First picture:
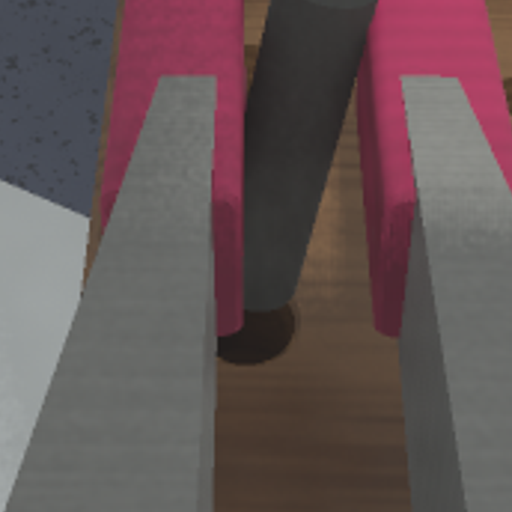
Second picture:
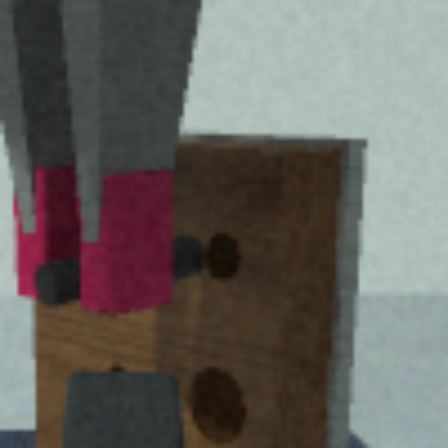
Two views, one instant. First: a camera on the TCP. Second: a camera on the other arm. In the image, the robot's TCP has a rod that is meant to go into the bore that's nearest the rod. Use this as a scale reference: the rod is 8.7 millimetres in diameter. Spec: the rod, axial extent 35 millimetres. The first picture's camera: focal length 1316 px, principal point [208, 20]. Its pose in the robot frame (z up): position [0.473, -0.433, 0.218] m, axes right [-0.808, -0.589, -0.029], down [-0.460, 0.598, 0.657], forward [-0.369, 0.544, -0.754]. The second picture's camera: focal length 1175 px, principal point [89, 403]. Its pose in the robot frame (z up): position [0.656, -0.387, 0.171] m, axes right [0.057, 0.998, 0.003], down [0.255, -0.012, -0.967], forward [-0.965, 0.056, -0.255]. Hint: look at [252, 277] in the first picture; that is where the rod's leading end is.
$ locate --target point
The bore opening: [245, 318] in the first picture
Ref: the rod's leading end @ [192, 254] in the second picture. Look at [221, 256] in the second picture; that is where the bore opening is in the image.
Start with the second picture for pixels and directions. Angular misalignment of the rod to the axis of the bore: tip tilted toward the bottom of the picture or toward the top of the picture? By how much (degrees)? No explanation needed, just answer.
4° up

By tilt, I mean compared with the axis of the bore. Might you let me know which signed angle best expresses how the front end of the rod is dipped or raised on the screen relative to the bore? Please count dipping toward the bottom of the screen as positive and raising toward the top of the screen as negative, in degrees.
-4°

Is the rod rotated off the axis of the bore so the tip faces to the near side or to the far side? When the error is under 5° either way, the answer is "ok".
near side

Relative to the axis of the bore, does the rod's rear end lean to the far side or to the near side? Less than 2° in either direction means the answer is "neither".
far side
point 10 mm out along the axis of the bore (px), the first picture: [246, 256]
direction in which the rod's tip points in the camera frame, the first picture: [-0.16, 0.81, 0.57]
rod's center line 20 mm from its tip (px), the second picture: [111, 271]
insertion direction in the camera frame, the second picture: [0.77, -0.16, 0.62]
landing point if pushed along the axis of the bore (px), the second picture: [219, 251]
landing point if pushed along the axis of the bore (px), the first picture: [251, 326]

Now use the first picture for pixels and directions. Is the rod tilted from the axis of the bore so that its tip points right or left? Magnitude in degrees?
9° left
